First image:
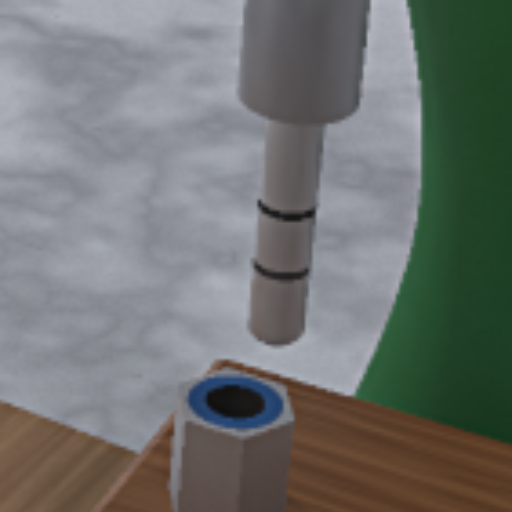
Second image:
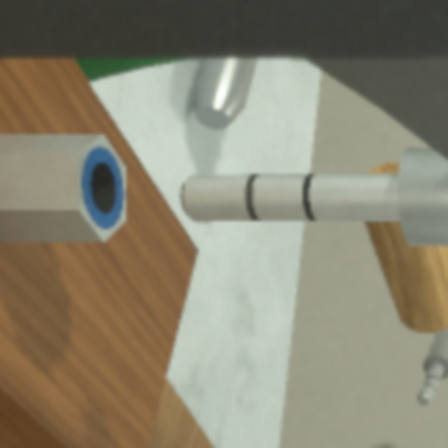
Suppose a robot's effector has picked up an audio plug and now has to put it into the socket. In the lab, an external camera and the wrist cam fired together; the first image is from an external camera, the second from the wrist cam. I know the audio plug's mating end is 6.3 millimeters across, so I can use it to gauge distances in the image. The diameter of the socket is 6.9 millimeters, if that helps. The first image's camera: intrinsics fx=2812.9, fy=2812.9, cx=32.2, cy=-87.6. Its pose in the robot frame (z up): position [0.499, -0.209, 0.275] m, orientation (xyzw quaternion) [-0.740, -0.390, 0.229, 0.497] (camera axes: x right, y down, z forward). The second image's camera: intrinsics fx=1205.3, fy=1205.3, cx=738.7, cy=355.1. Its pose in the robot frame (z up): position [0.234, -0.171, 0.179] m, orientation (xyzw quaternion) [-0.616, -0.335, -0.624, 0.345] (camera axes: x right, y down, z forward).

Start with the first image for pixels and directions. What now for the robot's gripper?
Shift the audio plug 3.7 mm to the left. Then slide it straight in.

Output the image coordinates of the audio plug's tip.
(275, 335)

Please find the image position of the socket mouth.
(235, 402)

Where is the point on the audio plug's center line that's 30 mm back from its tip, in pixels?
(298, 96)

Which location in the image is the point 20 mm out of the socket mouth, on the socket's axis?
(249, 248)

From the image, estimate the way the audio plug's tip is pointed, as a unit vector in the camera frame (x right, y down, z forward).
[-0.05, 0.92, 0.40]

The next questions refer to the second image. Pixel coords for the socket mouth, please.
(103, 188)

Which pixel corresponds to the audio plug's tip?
(187, 198)

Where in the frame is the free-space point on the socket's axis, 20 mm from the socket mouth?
(256, 187)

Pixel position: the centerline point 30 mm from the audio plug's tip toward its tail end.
(410, 197)

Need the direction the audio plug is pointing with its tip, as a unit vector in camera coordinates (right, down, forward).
[-1.00, 0.01, -0.02]

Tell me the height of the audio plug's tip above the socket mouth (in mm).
9.4 mm

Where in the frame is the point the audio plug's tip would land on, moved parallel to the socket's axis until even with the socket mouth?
(117, 198)

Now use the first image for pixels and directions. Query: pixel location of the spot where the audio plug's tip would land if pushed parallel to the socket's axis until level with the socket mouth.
(268, 407)

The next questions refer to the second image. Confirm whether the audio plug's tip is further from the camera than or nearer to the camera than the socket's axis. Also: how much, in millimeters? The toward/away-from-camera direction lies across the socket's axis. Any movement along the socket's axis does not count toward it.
further, 3.4 mm
